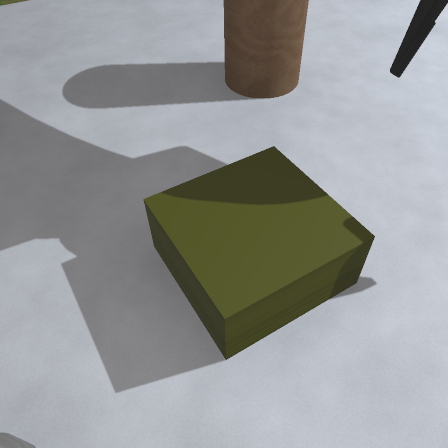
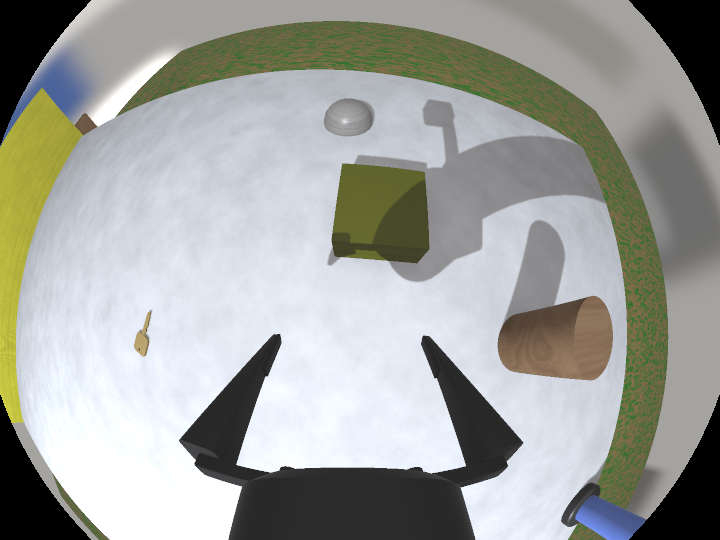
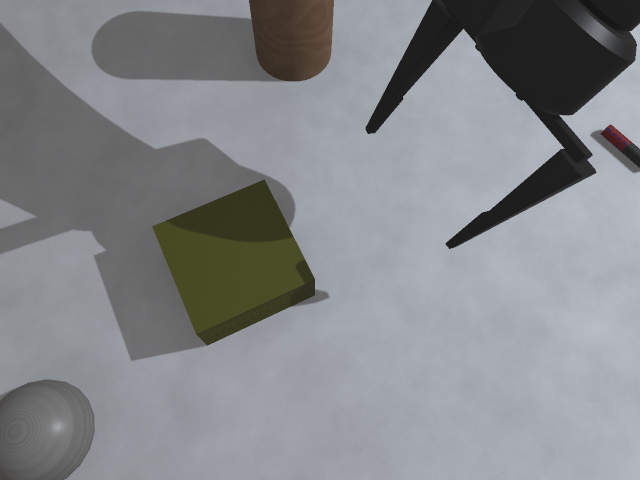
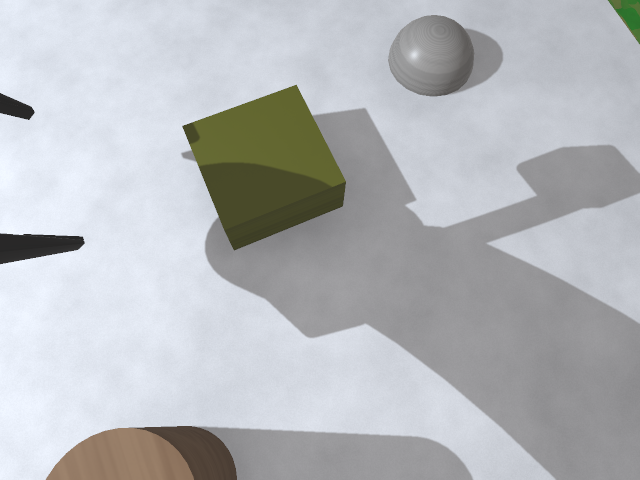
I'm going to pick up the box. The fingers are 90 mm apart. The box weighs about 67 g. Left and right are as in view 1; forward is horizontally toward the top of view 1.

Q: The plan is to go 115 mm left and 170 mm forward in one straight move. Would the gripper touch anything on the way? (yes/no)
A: yes
